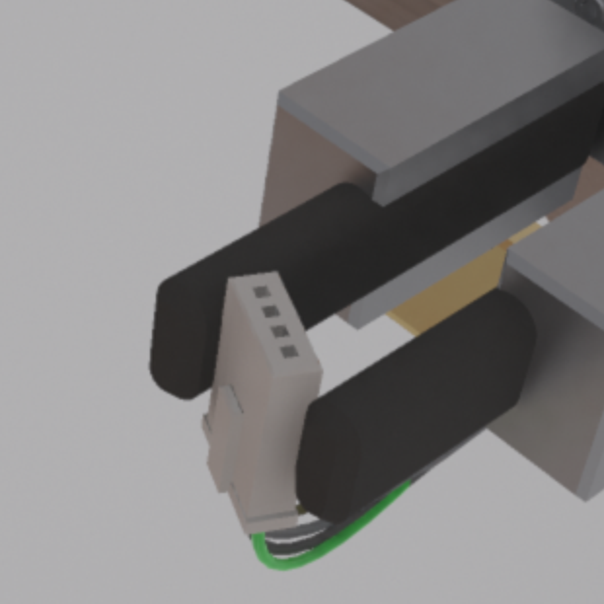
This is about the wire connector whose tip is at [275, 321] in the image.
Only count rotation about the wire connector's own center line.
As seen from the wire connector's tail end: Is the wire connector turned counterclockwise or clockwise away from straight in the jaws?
counterclockwise
